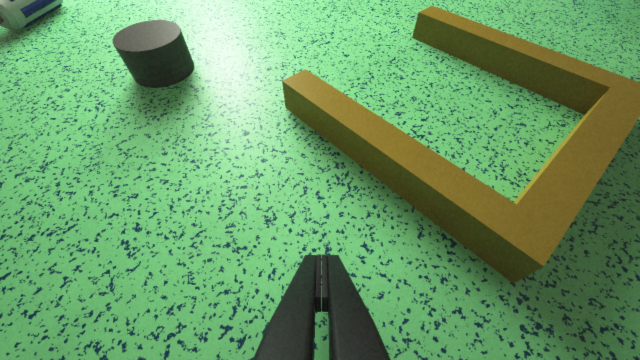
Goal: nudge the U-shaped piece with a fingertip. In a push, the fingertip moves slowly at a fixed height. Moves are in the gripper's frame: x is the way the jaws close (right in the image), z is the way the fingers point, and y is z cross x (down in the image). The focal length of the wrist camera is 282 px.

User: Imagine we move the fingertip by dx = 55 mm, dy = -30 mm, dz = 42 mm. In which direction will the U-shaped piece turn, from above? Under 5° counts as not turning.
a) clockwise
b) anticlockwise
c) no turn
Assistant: c

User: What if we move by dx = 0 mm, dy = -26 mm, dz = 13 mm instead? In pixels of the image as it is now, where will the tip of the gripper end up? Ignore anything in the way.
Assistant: [321, 176]
